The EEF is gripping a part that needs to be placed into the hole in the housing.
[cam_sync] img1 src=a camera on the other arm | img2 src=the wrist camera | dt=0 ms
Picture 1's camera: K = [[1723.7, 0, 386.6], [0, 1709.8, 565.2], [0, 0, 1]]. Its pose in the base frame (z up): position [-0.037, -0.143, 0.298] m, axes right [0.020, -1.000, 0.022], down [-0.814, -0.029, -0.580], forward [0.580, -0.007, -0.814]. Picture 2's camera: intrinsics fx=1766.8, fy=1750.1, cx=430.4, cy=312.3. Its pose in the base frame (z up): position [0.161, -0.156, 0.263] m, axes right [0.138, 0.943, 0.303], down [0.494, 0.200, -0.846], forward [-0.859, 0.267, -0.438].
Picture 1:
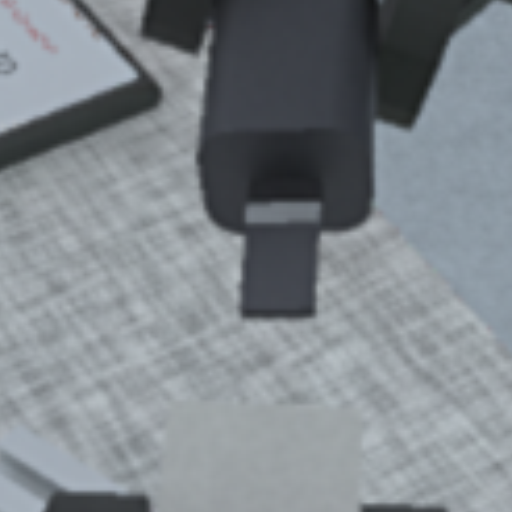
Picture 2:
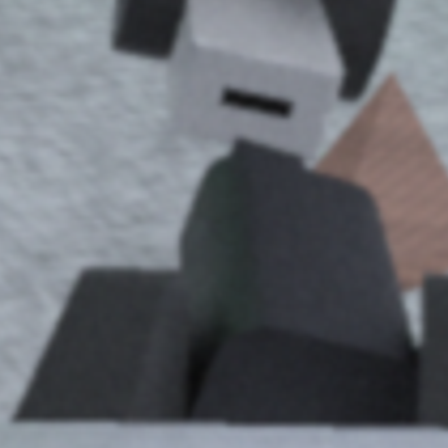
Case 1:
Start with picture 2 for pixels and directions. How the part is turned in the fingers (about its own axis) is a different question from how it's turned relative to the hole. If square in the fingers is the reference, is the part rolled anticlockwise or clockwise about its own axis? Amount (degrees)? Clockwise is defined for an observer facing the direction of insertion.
clockwise, 20°
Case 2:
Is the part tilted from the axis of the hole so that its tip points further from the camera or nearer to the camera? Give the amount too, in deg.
nearer, 3°
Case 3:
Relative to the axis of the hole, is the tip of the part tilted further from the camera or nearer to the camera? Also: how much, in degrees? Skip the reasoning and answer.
nearer, 3°
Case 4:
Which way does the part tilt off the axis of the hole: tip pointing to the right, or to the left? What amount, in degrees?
right, 1°
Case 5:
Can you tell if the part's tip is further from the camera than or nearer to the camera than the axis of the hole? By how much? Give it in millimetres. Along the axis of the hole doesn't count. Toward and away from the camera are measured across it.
0 mm
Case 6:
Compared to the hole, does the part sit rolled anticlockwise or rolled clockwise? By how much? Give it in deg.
clockwise, 5°
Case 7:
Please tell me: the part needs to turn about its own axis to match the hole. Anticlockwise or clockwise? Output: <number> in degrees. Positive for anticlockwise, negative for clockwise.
5
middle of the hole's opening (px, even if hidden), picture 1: (267,437)
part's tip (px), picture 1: (276,314)
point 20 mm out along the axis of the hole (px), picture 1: (284,208)
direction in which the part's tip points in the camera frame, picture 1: [-0.01, 0.82, -0.58]
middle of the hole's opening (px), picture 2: (257,103)
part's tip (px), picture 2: (266,151)
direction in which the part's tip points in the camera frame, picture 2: [-0.14, -0.49, 0.86]
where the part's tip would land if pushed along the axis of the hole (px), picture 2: (257,103)
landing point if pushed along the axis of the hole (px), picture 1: (267,437)
